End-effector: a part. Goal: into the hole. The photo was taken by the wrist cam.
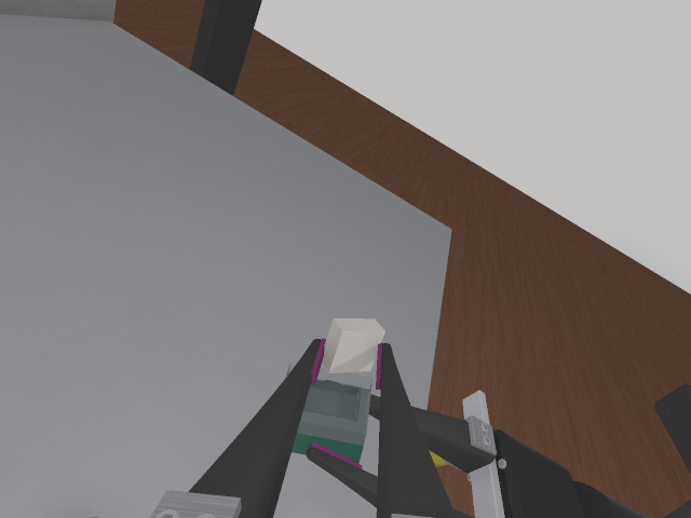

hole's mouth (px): [325, 395]
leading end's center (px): [345, 365]
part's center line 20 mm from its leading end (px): [358, 327]
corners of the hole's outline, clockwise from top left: [298, 373], [359, 385], [355, 419], [289, 407]
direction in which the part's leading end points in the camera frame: [-0.28, 0.90, 0.34]
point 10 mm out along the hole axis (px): [327, 382]
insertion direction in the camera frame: [-0.10, 0.79, 0.61]
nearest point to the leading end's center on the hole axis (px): [328, 377]
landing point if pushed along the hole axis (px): [342, 383]
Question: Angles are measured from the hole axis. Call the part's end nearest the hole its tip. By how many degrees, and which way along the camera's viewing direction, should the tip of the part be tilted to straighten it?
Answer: 18° away from the camera
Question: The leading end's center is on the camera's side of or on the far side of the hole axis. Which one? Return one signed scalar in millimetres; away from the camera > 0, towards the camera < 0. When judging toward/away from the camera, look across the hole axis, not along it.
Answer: +8
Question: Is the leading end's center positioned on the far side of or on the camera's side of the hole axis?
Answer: far side
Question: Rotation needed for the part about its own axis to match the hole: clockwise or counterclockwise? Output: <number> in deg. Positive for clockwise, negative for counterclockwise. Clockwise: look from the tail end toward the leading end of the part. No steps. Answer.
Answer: +30
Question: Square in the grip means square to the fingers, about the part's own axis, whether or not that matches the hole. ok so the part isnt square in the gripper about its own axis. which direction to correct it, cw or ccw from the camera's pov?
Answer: cw
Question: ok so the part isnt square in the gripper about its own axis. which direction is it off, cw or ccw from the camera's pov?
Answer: ccw
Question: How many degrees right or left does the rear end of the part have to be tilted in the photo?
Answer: 9° left.
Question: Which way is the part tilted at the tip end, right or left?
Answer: Left
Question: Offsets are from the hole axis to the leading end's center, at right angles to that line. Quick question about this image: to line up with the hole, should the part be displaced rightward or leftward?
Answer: It should be displaced leftward.
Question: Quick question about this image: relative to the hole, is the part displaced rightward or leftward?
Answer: It's displaced rightward.
